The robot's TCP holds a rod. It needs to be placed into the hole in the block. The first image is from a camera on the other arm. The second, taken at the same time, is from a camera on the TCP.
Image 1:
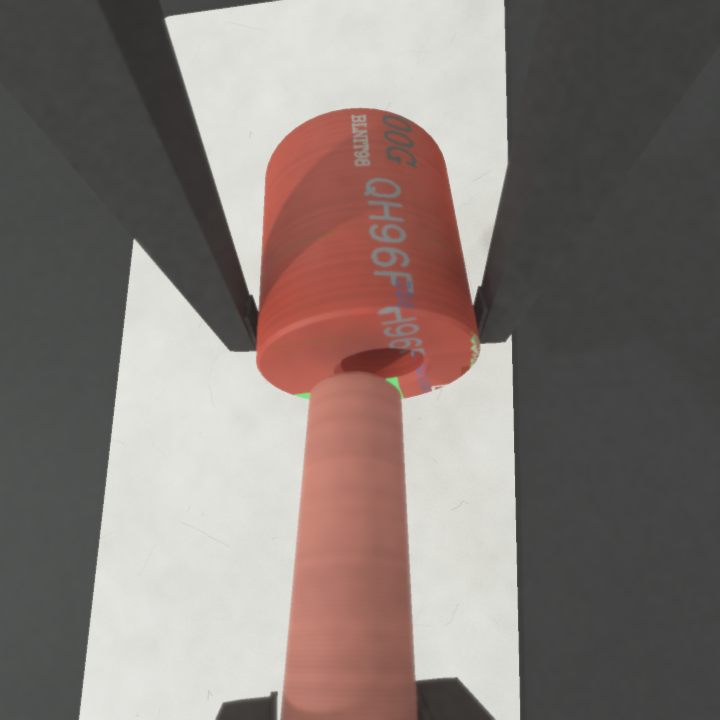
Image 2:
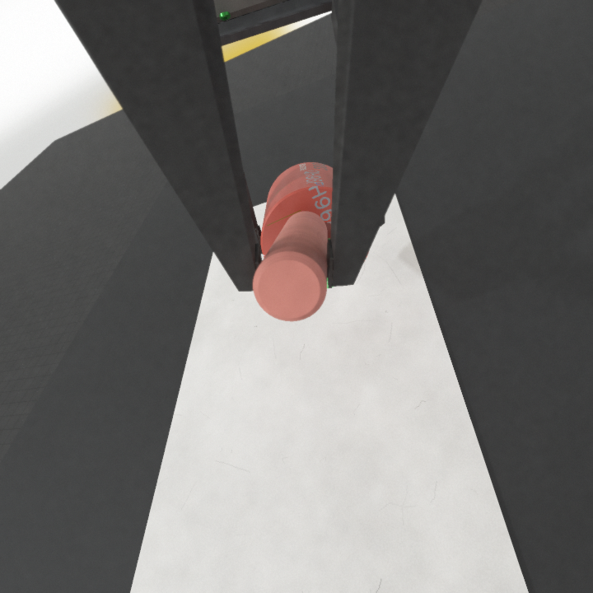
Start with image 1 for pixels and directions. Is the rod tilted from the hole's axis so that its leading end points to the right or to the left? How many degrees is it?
3° right
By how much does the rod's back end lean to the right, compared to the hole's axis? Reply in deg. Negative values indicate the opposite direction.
-3
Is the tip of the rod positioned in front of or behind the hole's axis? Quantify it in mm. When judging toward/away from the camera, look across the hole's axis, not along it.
13.5 mm in front
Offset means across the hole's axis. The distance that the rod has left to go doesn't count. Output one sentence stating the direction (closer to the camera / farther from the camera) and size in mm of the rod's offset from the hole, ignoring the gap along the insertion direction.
The rod is 13.5 mm closer to the camera.
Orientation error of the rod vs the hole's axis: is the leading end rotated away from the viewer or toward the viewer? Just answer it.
Away
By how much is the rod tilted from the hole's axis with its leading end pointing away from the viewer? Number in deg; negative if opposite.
11
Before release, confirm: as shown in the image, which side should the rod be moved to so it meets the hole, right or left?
Right
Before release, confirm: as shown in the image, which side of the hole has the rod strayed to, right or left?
Left
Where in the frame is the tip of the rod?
(355, 392)
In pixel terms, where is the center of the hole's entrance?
(382, 369)
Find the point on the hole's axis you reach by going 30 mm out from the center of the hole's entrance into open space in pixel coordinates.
(391, 477)
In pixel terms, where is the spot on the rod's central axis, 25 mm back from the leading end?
(353, 493)
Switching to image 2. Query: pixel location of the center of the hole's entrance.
(323, 244)
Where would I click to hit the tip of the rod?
(305, 232)
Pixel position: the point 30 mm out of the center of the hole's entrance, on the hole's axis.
(329, 268)
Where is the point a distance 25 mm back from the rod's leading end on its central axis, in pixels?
(302, 243)
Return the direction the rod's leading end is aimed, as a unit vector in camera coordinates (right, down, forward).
[0.08, -0.36, 0.93]
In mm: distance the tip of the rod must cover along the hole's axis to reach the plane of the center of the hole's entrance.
11.2 mm
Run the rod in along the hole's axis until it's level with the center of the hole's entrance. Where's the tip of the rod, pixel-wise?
(304, 225)
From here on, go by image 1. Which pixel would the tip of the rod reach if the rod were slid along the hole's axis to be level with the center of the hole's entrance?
(353, 351)
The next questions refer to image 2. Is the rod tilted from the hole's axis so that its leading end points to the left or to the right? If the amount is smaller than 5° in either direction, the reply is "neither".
neither
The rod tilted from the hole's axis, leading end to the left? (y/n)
No
